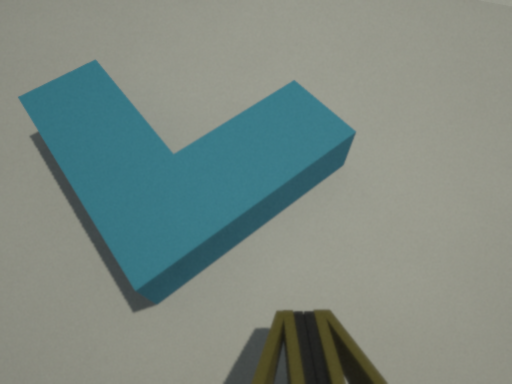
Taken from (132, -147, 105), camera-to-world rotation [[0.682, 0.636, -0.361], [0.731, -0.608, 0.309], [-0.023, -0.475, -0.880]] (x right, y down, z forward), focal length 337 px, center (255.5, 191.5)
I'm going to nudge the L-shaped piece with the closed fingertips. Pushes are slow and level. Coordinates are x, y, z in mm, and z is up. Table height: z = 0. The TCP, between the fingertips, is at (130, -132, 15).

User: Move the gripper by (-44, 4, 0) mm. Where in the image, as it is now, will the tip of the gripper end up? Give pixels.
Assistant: (206, 197)

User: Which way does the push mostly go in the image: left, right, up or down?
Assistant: up

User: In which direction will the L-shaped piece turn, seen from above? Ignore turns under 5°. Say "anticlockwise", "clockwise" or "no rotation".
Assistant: no rotation

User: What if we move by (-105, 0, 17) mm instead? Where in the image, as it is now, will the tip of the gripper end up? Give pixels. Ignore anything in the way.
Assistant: (68, 60)

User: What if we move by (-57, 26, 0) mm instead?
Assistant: (232, 133)
